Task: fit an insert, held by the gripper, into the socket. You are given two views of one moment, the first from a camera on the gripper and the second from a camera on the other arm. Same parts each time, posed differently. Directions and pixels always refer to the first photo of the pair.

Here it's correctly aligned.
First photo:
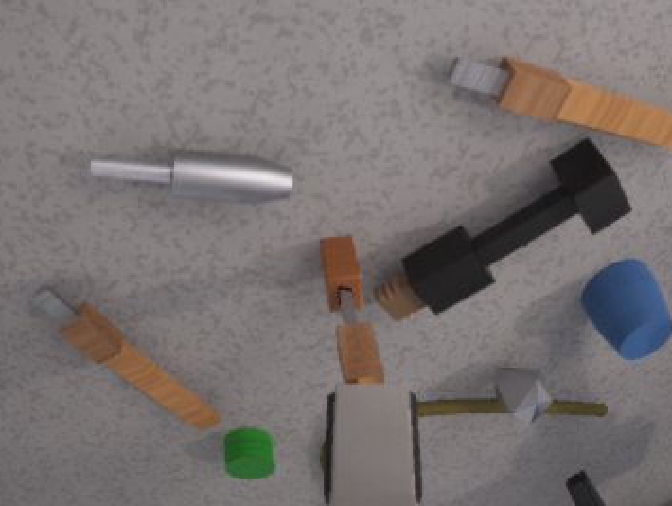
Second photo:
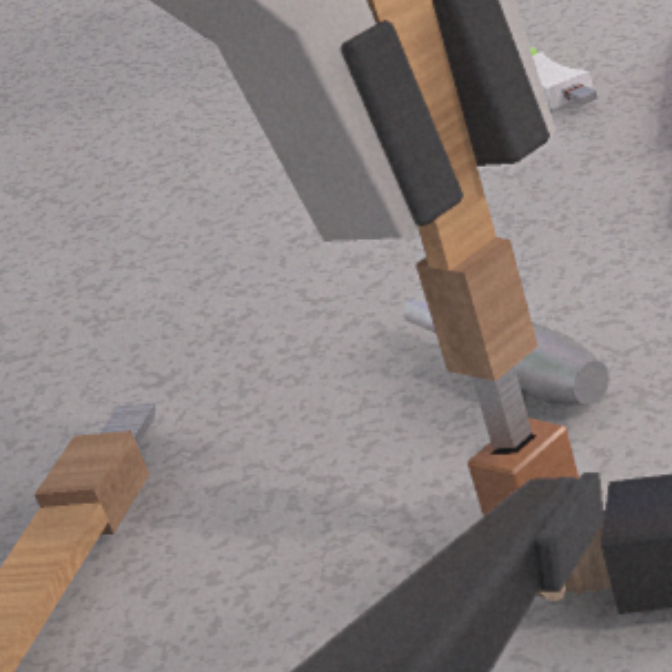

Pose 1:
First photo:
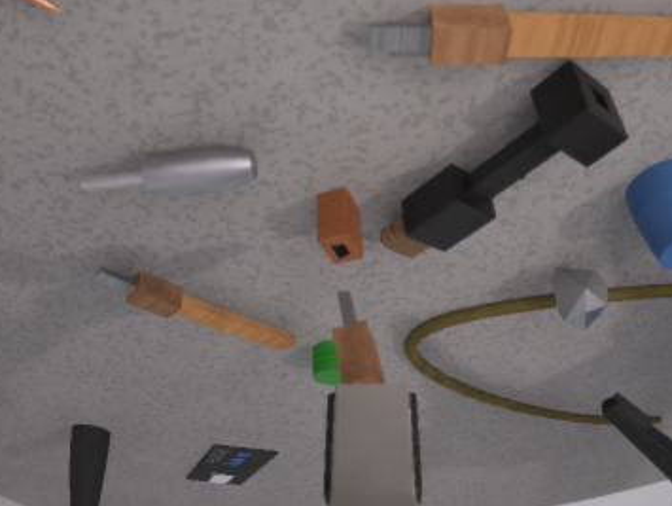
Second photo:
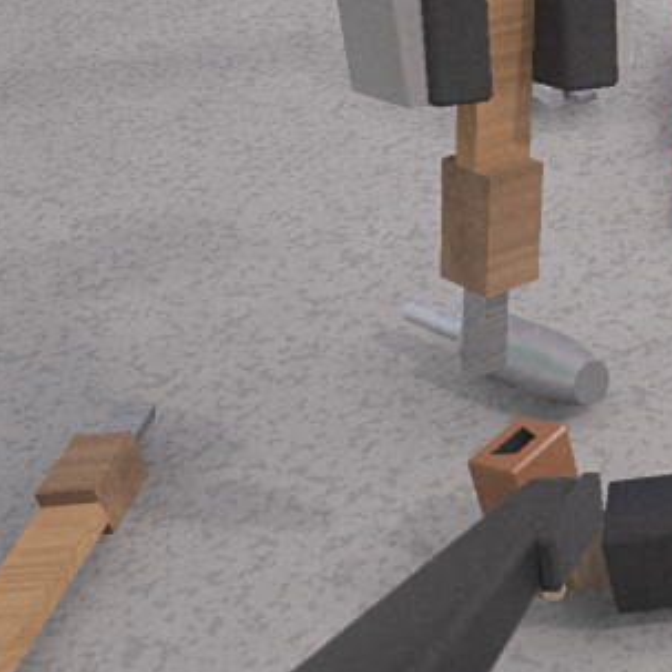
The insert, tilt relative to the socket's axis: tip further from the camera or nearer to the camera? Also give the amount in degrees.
14° further
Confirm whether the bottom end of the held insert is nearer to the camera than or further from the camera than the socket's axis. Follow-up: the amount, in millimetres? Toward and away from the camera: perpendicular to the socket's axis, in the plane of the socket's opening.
1.2 mm further
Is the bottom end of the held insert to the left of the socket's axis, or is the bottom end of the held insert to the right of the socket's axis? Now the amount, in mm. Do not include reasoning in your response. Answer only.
0.5 mm right
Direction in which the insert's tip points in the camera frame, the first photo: [-0.20, -0.51, 0.83]

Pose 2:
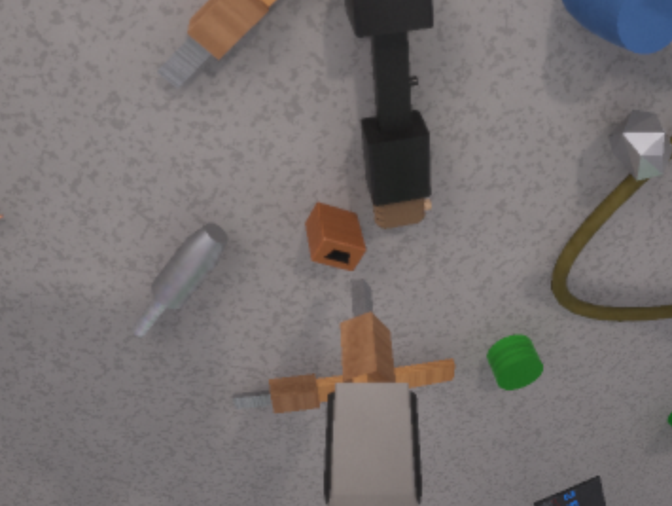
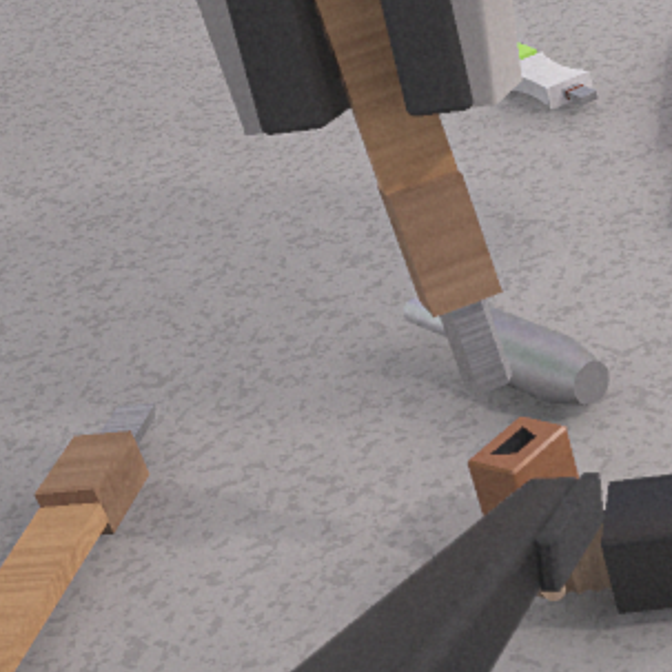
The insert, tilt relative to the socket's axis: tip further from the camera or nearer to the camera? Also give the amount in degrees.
5° nearer
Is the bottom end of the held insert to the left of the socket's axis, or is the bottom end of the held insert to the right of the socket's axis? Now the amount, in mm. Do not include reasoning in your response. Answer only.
3.6 mm right
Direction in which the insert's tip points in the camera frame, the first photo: [-0.10, -0.59, 0.80]

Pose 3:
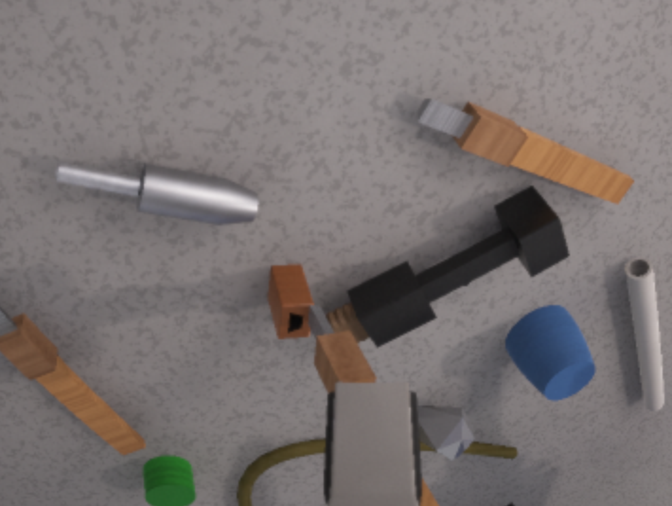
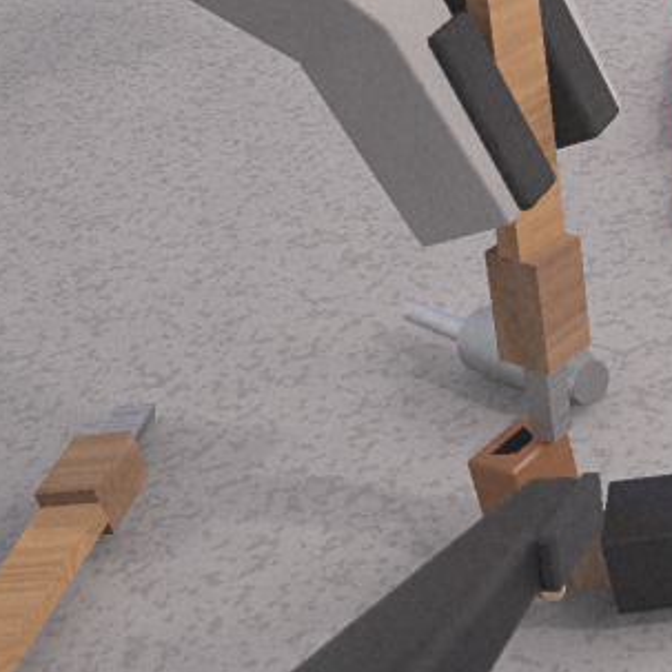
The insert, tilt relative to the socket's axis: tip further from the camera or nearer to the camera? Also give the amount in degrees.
1° further
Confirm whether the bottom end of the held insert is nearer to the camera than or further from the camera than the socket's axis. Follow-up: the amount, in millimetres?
1.8 mm nearer
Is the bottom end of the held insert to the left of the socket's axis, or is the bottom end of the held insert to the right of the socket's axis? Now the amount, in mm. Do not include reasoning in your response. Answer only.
4.7 mm right
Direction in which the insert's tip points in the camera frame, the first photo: [-0.41, -0.41, 0.81]
